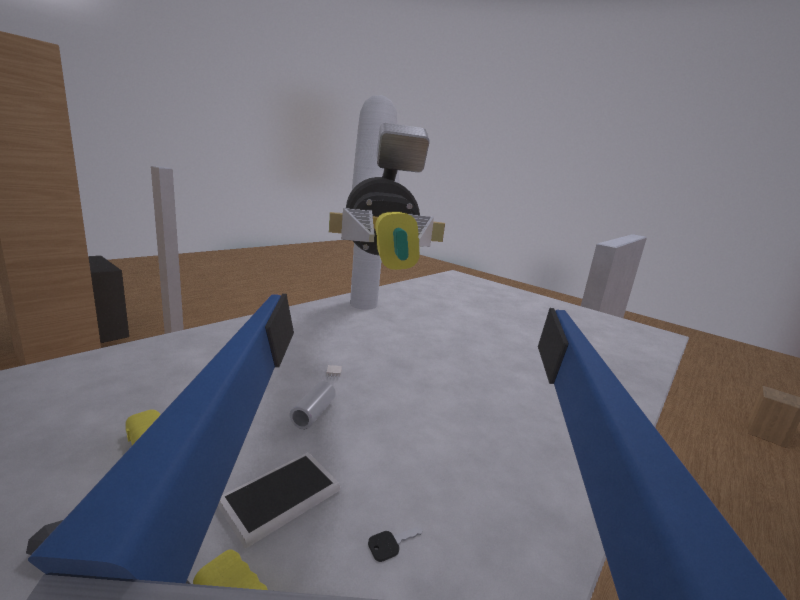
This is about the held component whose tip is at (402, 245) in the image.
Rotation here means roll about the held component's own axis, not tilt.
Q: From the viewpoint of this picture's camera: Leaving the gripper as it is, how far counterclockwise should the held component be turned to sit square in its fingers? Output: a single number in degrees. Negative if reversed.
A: -10

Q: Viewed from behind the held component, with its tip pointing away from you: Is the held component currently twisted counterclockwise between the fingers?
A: no

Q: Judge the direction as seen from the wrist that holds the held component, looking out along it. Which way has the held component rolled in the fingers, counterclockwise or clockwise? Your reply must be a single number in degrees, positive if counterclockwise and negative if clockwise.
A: -10

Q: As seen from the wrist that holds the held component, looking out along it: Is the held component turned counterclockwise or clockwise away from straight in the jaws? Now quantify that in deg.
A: clockwise, 10°
